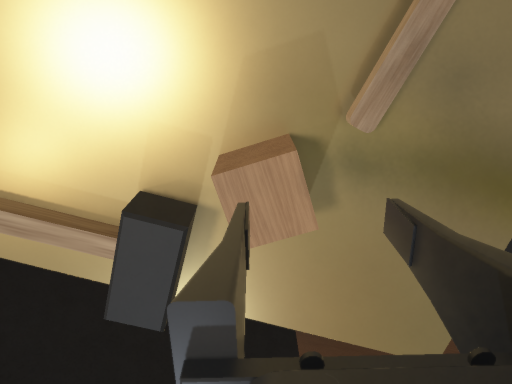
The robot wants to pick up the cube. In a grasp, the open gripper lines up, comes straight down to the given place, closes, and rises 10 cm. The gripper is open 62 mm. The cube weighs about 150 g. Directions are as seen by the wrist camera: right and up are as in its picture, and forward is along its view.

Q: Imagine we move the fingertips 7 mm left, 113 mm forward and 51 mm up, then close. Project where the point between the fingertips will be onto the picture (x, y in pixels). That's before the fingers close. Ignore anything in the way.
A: (283, 141)

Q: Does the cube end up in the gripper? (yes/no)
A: no
